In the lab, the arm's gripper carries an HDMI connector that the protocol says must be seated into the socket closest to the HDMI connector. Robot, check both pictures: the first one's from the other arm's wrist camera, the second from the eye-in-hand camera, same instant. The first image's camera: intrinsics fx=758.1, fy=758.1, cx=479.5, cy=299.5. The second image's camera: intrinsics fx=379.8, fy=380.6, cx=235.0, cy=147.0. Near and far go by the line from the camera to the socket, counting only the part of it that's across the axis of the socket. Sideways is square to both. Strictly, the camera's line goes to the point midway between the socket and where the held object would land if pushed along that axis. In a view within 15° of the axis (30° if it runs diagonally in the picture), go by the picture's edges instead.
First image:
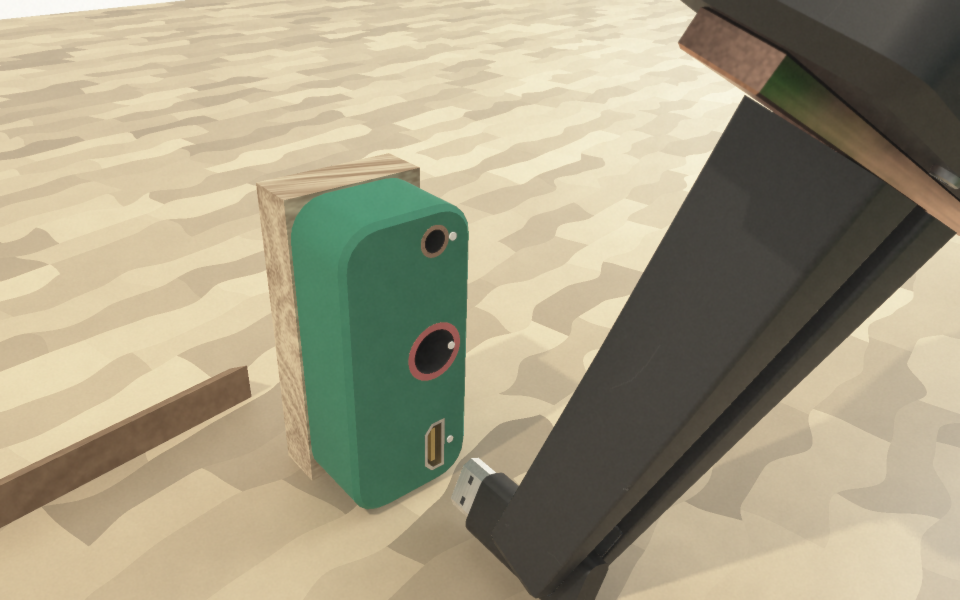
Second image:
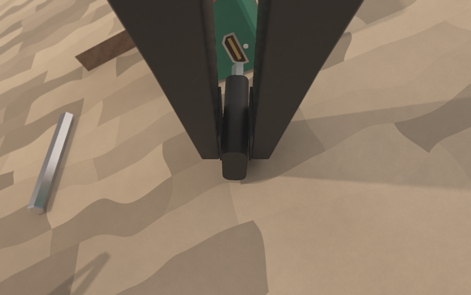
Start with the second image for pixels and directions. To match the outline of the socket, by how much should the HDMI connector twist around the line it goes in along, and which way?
Anticlockwise, 24°.

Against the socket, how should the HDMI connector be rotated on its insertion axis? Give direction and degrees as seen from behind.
Anticlockwise 24°

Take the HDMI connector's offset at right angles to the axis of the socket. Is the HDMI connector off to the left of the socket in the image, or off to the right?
It's off to the right.

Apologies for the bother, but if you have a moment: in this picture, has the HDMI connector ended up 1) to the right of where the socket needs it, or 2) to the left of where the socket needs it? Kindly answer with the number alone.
1

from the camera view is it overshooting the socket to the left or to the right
to the right

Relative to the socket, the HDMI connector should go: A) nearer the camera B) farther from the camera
A

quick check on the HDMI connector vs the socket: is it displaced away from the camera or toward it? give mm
away from the camera, 3.2 mm

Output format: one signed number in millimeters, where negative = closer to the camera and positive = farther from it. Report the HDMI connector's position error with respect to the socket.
3.2
